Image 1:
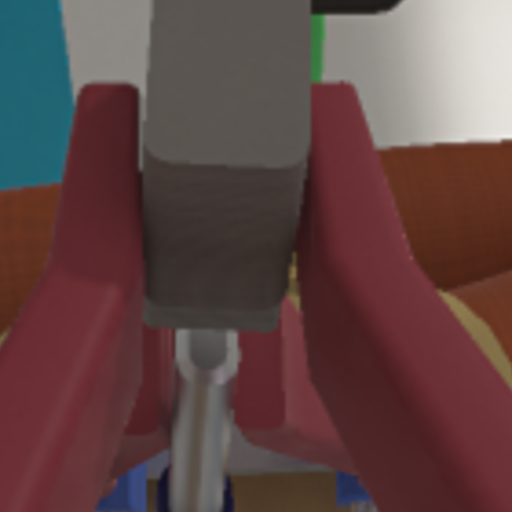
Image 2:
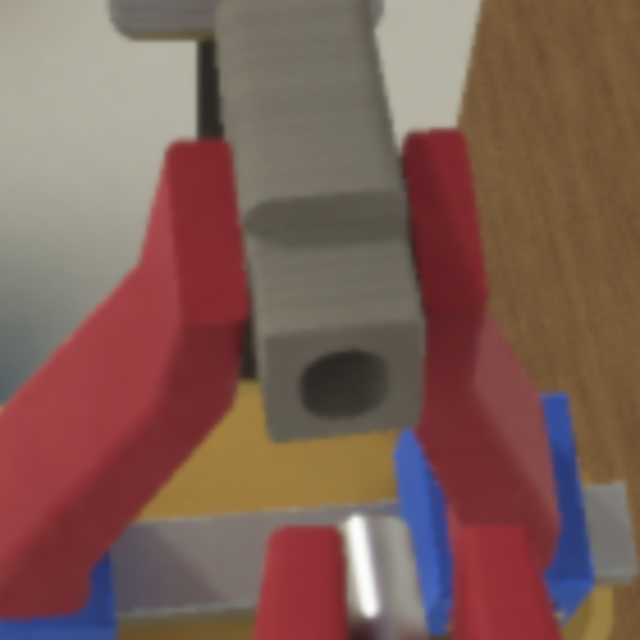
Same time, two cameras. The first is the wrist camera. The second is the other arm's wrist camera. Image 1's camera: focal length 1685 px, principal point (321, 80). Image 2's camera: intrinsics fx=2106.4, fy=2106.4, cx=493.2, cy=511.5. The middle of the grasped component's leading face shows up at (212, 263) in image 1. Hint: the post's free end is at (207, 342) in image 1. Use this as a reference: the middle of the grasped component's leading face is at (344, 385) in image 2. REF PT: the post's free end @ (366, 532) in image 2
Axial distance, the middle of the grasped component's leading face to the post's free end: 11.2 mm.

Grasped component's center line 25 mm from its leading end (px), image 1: (226, 89)
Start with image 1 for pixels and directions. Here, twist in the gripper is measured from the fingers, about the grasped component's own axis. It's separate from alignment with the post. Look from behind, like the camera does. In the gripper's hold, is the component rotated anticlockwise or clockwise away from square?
It's rotated clockwise by 4.1 degrees.
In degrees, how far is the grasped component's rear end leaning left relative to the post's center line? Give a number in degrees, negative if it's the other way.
0.0
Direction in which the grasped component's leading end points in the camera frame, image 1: [-0.09, 0.60, 0.79]
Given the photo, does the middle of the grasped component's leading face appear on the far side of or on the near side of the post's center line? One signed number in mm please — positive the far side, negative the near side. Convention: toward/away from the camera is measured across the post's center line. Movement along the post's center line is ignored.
1.6
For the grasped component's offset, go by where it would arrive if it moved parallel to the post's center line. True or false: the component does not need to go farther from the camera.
True
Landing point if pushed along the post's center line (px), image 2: (366, 520)
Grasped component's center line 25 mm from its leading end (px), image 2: (301, 121)
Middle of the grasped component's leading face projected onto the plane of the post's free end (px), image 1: (207, 326)
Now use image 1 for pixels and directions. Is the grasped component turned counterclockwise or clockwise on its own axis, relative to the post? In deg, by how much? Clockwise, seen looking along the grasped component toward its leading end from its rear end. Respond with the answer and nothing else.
Clockwise, 4.1°
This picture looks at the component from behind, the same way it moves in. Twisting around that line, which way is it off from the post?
Clockwise.
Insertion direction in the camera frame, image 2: [0.17, 0.84, -0.51]
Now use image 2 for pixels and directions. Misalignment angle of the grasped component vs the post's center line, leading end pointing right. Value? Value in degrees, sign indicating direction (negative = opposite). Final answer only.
0.0
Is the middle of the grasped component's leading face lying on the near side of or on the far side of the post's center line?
Near side
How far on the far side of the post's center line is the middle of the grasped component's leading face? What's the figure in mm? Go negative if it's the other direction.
-1.6
